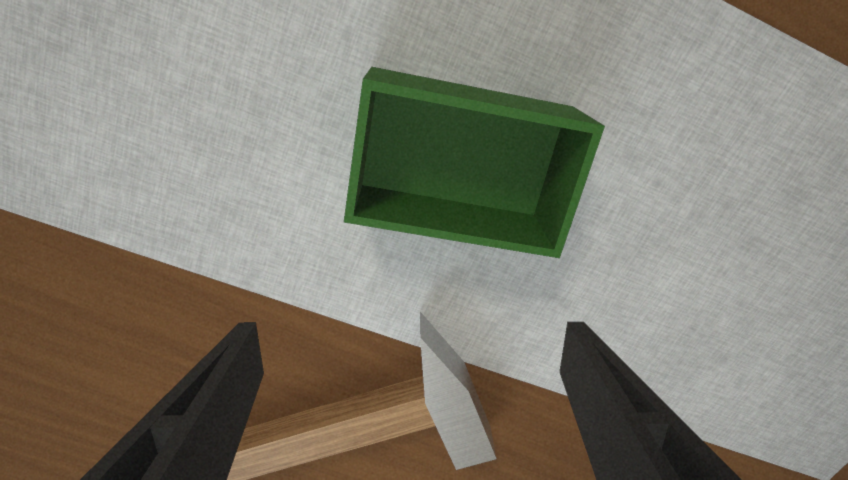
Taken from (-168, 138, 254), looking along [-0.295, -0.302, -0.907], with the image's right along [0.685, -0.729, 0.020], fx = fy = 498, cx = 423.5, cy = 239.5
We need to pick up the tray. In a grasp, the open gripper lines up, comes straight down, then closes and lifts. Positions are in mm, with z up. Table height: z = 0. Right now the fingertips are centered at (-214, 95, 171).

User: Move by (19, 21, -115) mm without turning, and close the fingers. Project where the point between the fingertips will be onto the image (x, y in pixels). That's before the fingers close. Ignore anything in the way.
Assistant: (407, 107)

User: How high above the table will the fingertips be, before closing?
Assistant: 57 mm

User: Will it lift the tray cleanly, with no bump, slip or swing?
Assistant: No.

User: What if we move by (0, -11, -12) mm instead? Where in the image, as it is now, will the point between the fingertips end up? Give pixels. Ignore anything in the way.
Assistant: (447, 342)

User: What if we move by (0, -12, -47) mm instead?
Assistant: (441, 271)

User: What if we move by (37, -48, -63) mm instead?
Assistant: (596, 240)

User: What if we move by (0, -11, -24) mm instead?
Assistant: (445, 314)
